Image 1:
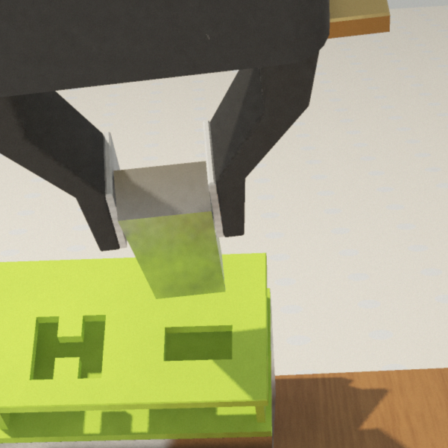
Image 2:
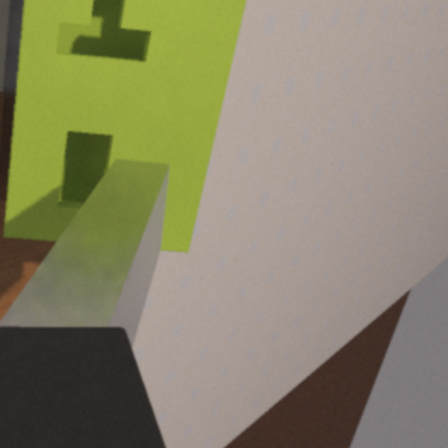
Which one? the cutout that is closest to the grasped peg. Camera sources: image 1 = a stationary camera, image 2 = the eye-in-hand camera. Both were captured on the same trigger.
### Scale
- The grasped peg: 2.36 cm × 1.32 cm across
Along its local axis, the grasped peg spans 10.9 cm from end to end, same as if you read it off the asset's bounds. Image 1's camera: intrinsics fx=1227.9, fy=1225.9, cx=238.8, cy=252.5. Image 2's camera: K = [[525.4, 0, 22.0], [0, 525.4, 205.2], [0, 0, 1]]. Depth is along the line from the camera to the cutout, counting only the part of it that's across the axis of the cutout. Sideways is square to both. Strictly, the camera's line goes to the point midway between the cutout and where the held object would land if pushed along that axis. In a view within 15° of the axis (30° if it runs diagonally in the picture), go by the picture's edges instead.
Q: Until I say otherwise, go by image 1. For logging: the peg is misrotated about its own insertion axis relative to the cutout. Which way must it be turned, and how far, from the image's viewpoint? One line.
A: clockwise 5 degrees
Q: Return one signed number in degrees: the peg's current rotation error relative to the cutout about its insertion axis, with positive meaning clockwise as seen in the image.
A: -5
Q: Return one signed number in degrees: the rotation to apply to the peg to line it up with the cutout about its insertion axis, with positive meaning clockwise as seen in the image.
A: 5
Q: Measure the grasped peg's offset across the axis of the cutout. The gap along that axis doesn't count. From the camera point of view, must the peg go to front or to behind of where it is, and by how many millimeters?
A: To front, 10.9 mm
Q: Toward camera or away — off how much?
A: 10.9 mm away from the camera.
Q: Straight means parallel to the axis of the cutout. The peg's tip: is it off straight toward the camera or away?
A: Away, by 20°.
